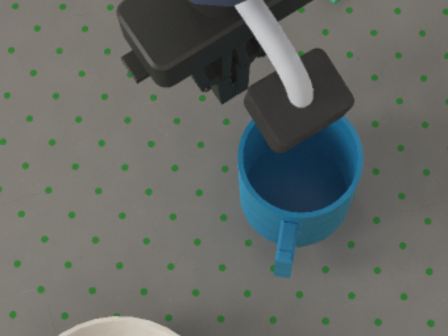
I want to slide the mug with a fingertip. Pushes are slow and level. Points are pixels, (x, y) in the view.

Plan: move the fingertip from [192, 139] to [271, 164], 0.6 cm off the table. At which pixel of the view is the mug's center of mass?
[295, 186]

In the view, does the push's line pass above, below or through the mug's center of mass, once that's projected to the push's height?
Above it

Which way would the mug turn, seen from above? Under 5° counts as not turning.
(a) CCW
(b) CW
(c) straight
b
